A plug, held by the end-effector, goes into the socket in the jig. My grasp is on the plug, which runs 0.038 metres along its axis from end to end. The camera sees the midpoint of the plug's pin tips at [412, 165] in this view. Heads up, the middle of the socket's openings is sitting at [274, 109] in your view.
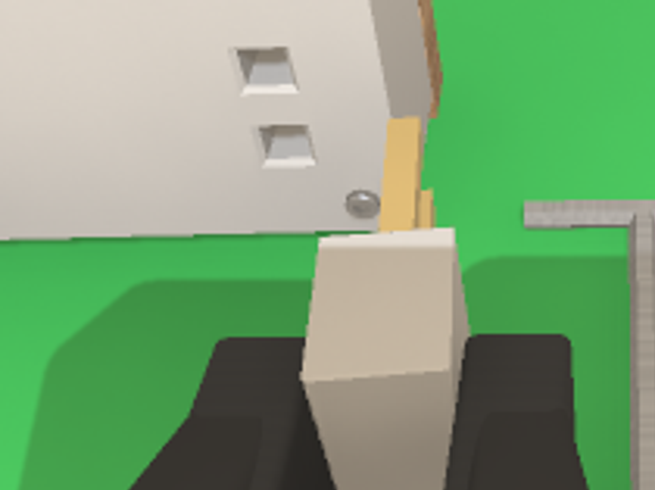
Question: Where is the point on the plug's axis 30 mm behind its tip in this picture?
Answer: [399, 379]

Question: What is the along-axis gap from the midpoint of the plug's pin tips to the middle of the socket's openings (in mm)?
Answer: 4.9 mm

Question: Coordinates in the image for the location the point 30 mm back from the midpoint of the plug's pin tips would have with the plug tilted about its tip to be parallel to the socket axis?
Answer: [377, 379]

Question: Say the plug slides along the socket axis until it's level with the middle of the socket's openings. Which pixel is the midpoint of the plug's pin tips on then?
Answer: [416, 137]

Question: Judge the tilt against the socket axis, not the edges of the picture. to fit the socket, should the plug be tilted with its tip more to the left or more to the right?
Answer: right

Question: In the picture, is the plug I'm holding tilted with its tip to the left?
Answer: Yes

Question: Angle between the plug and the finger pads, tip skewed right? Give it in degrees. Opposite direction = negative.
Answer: -5

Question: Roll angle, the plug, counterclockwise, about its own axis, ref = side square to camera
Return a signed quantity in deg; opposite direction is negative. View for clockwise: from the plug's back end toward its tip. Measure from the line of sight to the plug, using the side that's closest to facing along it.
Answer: +9

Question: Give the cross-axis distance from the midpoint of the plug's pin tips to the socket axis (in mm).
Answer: 17.0 mm
